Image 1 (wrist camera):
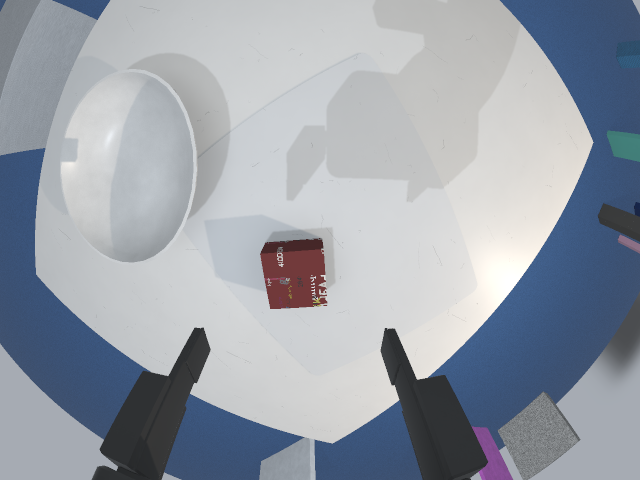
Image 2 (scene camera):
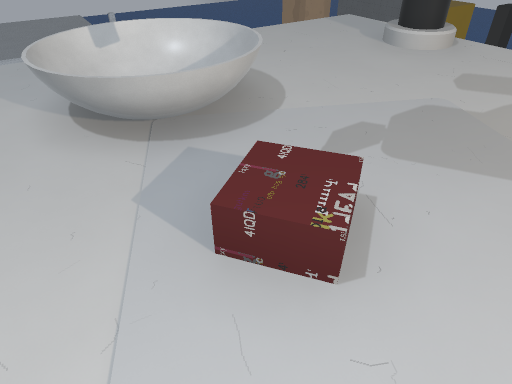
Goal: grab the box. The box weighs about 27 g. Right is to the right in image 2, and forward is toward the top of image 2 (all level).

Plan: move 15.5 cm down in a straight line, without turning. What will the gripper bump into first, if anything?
The table
